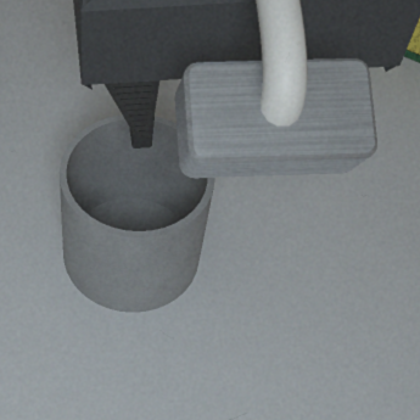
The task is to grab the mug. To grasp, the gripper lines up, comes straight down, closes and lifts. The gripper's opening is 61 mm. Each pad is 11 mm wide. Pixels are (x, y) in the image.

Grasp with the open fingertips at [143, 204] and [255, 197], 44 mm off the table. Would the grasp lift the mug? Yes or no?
Yes
